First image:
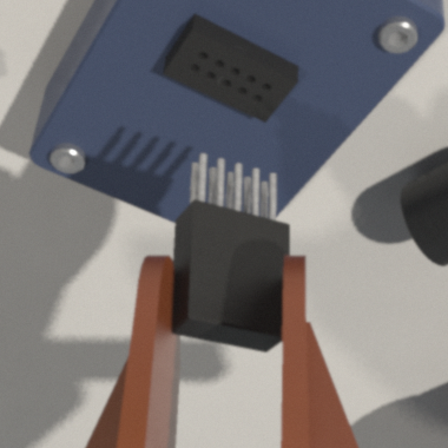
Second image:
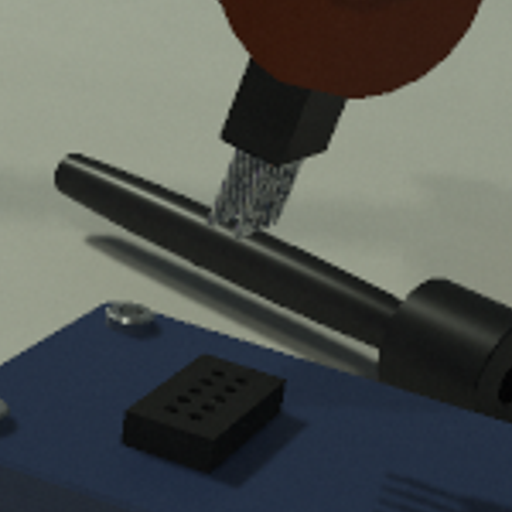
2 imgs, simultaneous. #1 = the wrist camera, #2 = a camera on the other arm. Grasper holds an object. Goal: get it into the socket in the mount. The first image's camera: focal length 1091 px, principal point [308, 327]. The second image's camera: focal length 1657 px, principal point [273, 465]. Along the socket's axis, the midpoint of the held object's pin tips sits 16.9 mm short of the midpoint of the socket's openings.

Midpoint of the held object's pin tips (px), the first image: [234, 169]
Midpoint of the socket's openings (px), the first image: [230, 78]
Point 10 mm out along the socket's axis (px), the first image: [225, 127]
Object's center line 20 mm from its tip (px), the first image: [230, 306]
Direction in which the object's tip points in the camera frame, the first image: [0.00, -0.92, 0.39]
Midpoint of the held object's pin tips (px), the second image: [242, 223]
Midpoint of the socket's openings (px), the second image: [208, 394]
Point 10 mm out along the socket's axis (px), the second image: [221, 298]
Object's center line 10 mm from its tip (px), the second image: [283, 123]
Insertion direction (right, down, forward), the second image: [-0.14, 0.88, 0.46]
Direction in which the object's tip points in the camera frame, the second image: [-0.37, 0.85, 0.38]
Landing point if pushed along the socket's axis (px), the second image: [219, 387]
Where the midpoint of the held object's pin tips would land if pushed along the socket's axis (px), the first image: [242, 85]

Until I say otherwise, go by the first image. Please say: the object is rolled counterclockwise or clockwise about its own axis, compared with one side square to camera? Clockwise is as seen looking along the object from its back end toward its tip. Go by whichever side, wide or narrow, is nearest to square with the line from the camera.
Clockwise

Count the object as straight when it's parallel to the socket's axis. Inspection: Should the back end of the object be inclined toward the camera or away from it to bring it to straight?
The back end should be inclined 13.6° toward the camera.

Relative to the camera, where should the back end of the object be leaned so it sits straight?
Toward the camera

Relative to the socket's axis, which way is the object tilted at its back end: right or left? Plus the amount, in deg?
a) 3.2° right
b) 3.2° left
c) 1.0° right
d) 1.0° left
a

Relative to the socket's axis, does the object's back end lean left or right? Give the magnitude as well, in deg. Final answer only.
Right, 3.2°

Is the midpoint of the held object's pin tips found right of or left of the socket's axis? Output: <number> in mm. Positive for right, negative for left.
1.8

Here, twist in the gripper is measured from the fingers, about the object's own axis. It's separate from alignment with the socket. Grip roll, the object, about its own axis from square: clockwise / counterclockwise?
Clockwise

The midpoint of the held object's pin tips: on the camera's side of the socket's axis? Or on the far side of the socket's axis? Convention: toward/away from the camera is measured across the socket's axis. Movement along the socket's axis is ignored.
Far side

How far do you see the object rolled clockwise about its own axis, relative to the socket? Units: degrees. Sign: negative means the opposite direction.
-3.0
